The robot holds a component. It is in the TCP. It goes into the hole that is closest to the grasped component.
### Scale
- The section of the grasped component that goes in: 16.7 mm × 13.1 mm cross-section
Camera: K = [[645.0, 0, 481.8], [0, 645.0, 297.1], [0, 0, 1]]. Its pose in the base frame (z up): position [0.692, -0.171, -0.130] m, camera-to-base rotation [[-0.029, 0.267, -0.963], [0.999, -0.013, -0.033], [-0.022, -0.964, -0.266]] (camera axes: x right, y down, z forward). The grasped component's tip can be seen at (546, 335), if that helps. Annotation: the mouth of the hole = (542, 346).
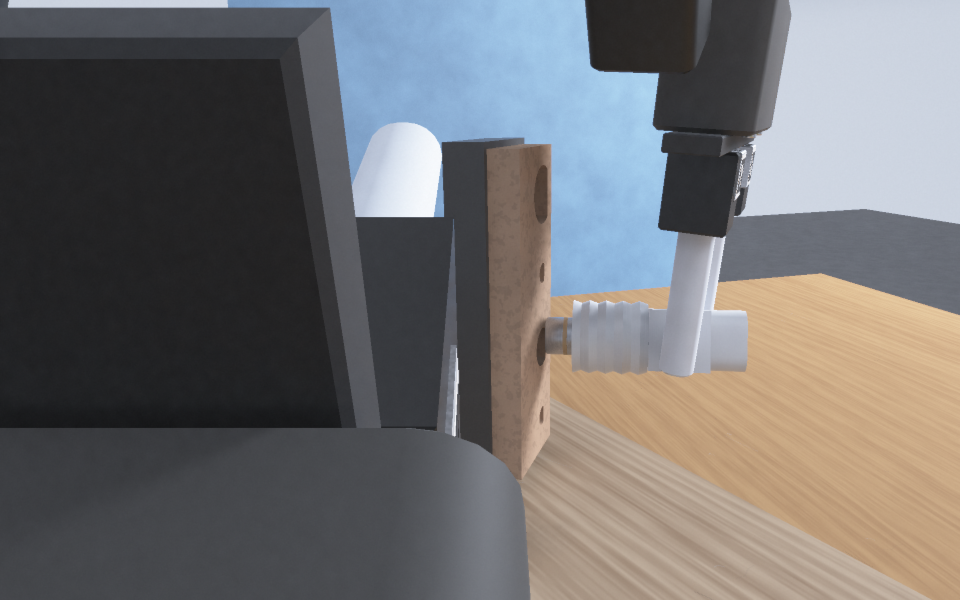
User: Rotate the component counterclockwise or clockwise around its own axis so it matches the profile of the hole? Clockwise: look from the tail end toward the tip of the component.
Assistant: counterclockwise
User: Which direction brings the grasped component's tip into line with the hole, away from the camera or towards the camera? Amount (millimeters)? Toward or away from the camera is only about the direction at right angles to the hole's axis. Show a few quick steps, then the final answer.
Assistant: Tip at (546, 335), hole at (542, 346)
Gap along the axis ≈ 1.3 mm
Pushed straight in, it lands at (543, 335)
Its miss has a component of 0.4 px away from the camera
Scale that way ≈ 0.6 px/mm
Offset = 0.4 / 0.6 = 0.7 mm
Answer: 0.7 mm towards
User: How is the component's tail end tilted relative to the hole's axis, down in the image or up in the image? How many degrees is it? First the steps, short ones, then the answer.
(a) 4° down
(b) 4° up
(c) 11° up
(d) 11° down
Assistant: Tip at (546, 335)
50 mm back along its center line: (662, 338)
If it were straight, that would be at (661, 347)
The difference has a component of 8.9 px up in the image
At about 2.35 px/mm, that's 8.9 / 2.35 = 3.8 mm
Its tail end leans asin(3.8 / 50) = 4° that way, so its tip points down in the image
Answer: b
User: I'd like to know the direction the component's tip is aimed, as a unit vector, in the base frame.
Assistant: [-0.17, -0.99, -0.02]
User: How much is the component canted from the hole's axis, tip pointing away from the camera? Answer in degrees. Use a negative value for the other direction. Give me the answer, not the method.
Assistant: -9
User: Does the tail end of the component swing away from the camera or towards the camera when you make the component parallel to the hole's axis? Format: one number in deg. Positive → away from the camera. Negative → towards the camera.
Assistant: -9
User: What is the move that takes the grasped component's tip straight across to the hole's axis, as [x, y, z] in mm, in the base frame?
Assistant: [2.3, -0.8, -4.5]
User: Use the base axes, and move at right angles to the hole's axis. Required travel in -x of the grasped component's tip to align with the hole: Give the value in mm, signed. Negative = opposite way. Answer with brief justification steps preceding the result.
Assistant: Move down in the image ≈ 5.1 mm, along [0.32, -0.12, -0.94]
Move away from the camera ≈ -0.7 mm, along [-0.88, 0.32, -0.34]
x: 5.1 × 0.32 + -0.7 × -0.88 = 2.2 mm
Answer: -2.2
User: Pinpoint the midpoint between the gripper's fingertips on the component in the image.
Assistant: (684, 354)
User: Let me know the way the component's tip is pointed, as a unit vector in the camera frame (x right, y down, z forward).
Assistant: [-0.98, -0.02, 0.20]
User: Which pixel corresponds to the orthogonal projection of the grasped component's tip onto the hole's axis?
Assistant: (545, 346)
